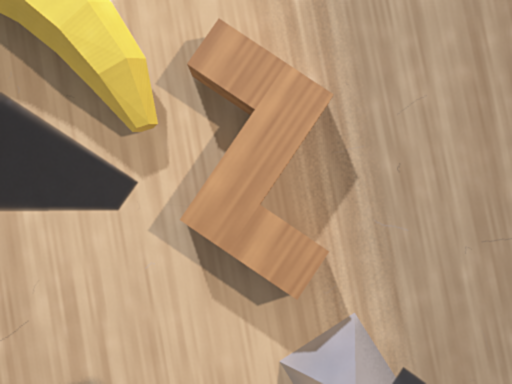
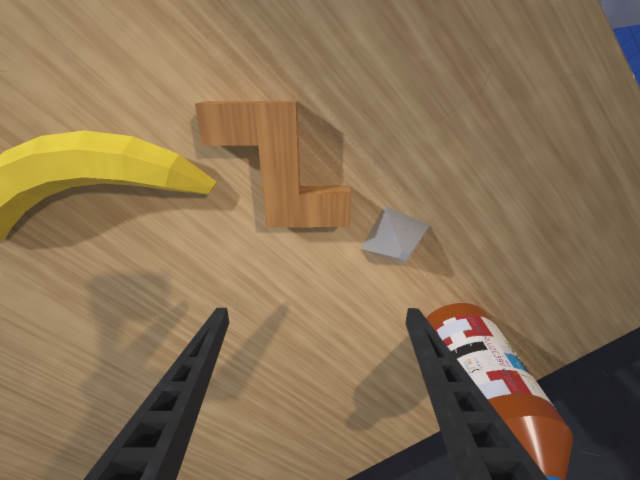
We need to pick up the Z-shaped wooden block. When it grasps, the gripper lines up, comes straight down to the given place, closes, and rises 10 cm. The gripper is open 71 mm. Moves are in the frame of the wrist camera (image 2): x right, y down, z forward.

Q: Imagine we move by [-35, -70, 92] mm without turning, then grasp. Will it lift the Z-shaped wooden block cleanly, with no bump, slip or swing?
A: No.
